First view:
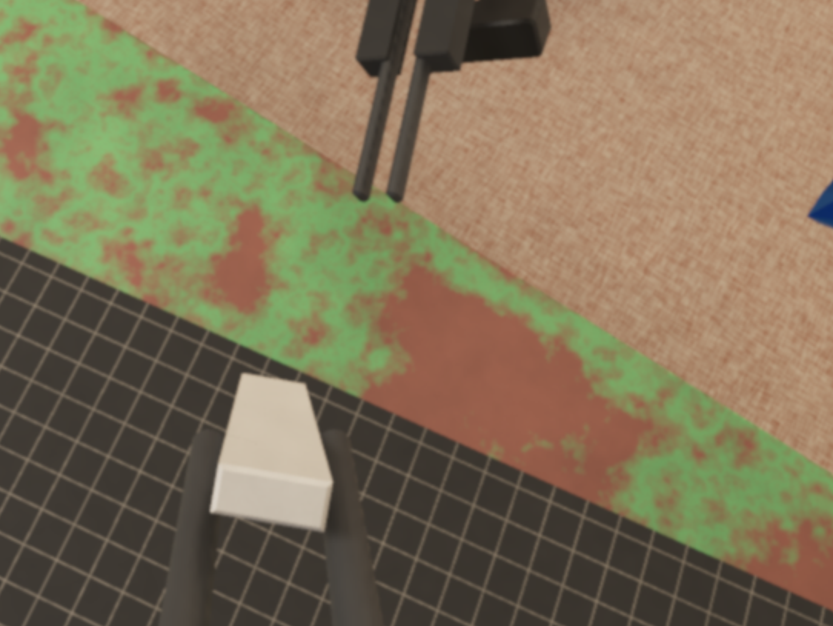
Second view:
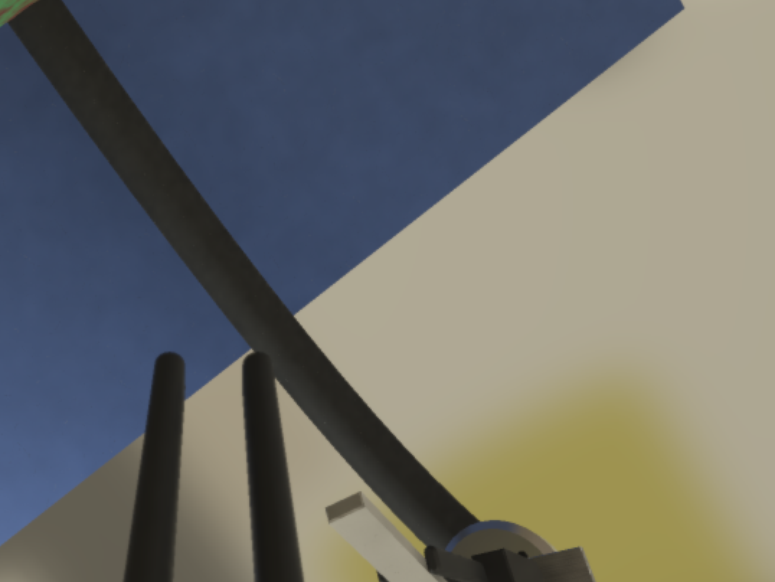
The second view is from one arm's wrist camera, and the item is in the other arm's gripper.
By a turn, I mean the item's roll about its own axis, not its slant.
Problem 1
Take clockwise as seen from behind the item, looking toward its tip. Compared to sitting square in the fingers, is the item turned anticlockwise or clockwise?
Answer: clockwise
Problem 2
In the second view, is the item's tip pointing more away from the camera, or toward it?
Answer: toward
